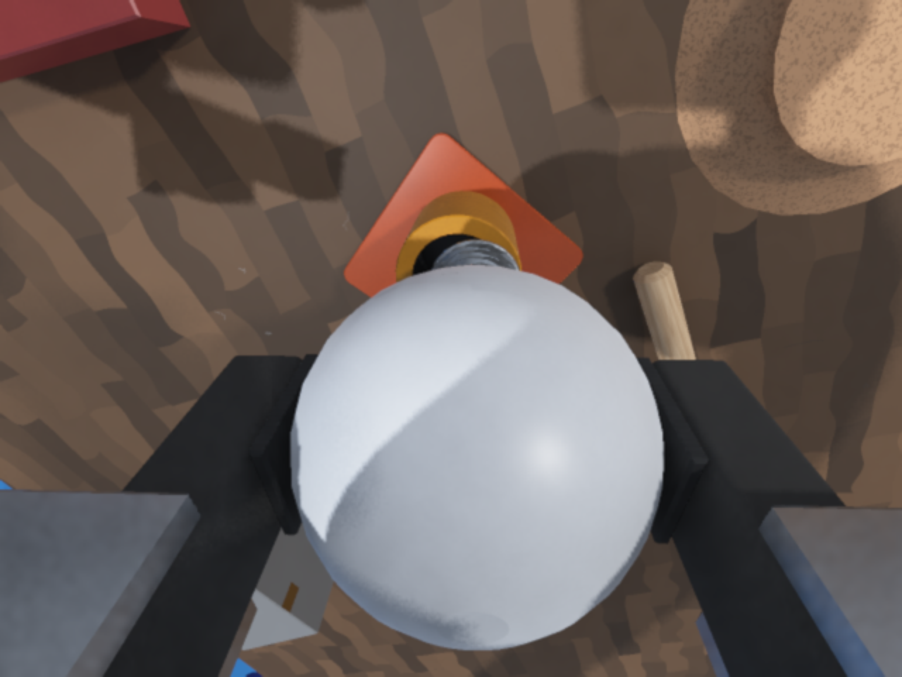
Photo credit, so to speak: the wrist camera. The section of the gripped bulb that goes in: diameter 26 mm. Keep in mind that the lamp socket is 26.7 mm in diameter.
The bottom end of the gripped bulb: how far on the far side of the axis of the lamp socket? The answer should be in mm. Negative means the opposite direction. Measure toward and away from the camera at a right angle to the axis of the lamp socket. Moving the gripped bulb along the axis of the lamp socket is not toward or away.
-0.8
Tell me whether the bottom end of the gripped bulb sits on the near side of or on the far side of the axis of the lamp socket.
near side
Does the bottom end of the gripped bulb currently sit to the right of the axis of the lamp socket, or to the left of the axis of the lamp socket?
right
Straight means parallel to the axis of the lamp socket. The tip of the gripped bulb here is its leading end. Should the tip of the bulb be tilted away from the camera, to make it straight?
Yes
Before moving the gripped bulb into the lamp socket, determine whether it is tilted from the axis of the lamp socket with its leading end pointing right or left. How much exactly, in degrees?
1° left
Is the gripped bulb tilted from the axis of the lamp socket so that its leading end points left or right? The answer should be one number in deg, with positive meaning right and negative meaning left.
-1
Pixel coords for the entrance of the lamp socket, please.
(458, 279)
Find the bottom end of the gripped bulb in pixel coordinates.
(475, 281)
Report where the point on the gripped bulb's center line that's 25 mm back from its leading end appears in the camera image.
(475, 328)
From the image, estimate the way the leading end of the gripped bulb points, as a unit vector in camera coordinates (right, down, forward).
[0.03, -0.56, 0.83]
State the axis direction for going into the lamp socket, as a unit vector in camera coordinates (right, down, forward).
[0.05, -0.53, 0.85]
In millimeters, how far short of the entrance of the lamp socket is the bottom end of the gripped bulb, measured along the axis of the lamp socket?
2.1 mm
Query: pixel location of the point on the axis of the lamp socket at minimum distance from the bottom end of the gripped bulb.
(457, 282)
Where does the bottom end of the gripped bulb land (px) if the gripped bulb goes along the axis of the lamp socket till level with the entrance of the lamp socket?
(475, 278)
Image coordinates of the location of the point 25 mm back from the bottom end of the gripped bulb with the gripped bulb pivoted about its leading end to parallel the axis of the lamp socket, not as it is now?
(473, 325)
